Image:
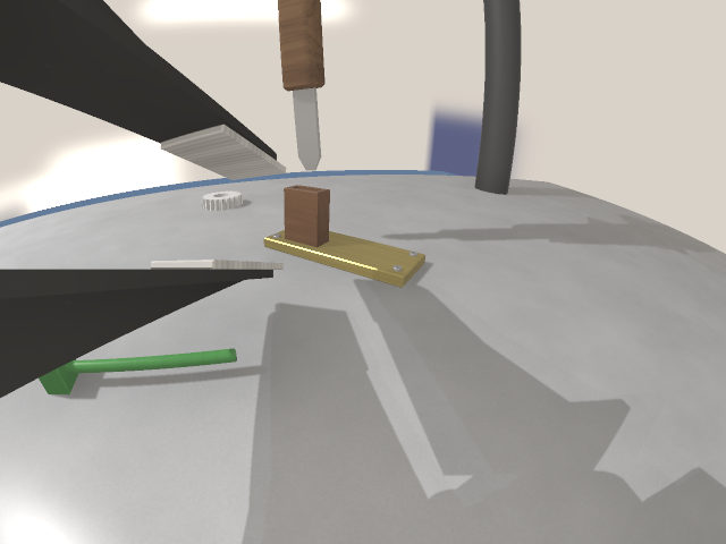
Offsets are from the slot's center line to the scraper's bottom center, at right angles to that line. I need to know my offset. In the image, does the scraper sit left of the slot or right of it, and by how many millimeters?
Right of it, 2.1 mm
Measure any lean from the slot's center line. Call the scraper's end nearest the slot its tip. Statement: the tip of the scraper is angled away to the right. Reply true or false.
true
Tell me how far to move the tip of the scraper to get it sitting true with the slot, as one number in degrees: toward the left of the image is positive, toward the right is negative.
6°
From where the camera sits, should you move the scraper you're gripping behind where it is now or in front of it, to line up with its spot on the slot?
In front
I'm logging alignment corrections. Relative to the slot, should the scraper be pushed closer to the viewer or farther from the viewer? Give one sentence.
It should be pushed closer to the viewer.
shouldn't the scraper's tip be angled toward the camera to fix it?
yes
